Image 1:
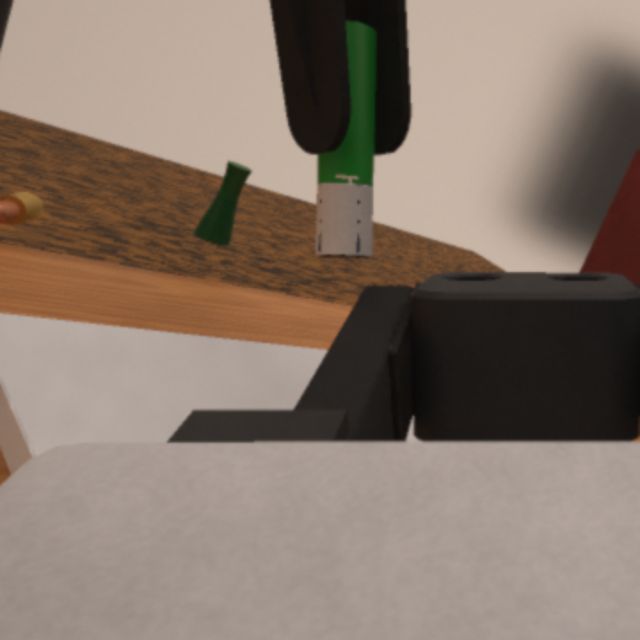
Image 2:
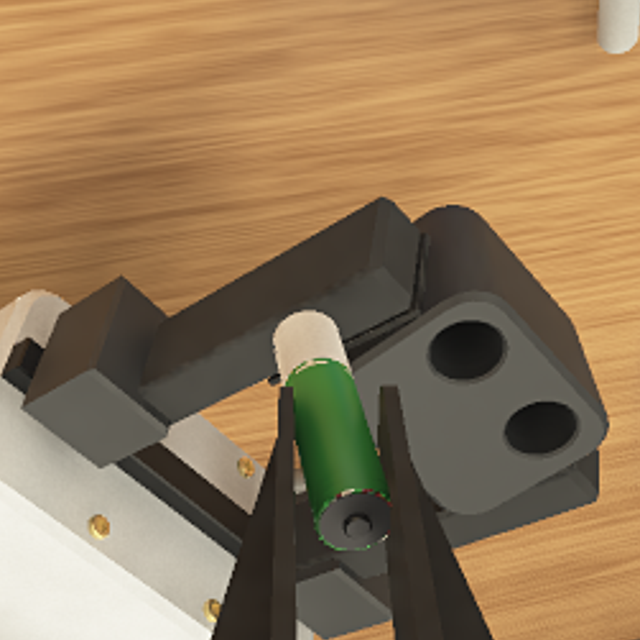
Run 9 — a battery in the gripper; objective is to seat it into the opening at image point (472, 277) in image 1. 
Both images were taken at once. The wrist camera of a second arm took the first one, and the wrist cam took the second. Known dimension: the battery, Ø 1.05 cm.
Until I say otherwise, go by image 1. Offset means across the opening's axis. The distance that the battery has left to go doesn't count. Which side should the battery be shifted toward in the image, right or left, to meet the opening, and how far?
Right, 25.6 mm

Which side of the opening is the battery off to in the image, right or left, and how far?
Left, 25.6 mm

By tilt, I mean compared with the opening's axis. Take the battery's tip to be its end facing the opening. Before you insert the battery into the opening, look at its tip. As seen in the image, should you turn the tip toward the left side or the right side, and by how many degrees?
The right side, 2 degrees

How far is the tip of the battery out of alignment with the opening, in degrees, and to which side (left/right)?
2 degrees, left

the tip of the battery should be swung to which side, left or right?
right

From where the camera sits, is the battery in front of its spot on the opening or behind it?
in front

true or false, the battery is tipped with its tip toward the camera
true

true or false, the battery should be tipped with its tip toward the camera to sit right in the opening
false
